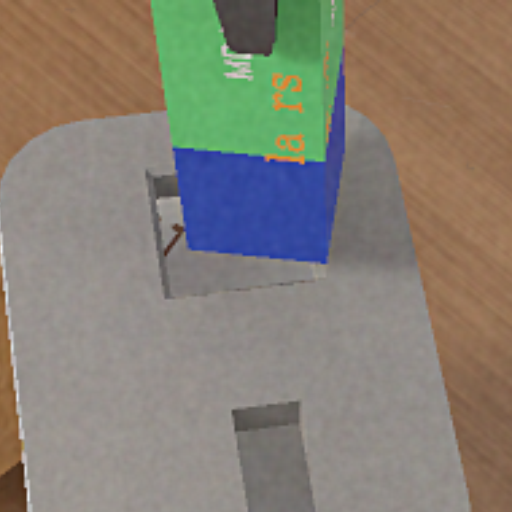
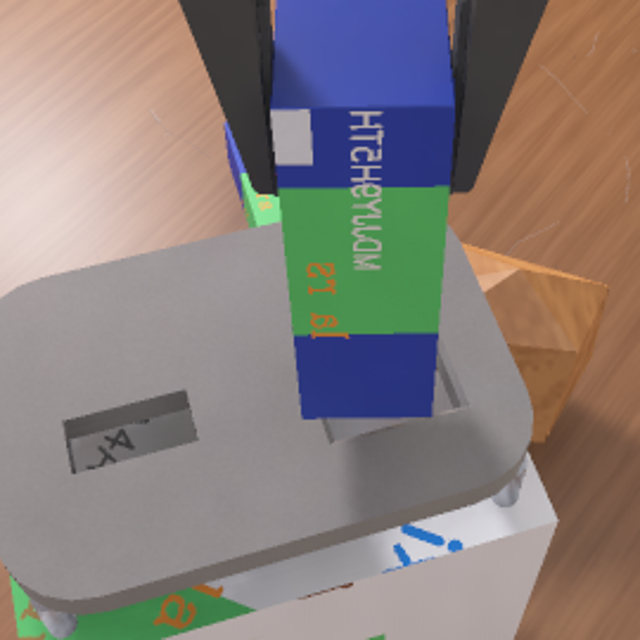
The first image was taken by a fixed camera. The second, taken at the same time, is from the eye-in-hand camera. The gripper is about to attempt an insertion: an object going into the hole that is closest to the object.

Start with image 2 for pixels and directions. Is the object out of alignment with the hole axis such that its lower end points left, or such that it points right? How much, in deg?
right, 1 degree

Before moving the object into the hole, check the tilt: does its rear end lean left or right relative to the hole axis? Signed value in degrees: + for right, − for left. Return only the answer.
-1

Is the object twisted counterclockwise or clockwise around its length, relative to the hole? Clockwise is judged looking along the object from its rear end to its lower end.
clockwise

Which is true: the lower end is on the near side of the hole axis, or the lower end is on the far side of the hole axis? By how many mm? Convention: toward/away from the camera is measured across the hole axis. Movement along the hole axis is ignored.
near side, 6 mm

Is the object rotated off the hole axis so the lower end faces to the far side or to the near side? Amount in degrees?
near side, 2 degrees

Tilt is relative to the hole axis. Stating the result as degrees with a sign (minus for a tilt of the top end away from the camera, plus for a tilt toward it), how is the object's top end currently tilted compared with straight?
-2°

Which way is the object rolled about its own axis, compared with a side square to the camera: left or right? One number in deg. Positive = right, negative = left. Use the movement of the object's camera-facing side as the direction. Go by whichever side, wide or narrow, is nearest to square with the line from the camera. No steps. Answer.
0

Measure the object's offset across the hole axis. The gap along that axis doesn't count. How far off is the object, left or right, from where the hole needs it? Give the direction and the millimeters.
2 mm left

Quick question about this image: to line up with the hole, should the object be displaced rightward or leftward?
It should be displaced rightward.
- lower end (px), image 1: (267, 199)
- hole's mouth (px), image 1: (234, 222)
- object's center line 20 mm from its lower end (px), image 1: (260, 112)
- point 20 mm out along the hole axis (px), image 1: (230, 139)
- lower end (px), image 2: (366, 364)
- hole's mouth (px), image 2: (378, 365)
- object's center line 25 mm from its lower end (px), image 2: (364, 273)
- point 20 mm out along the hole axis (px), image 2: (381, 302)
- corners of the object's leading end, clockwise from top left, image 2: (304, 313), (426, 312), (431, 418), (301, 419)
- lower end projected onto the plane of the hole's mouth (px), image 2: (365, 393)
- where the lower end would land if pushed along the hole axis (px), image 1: (268, 239)
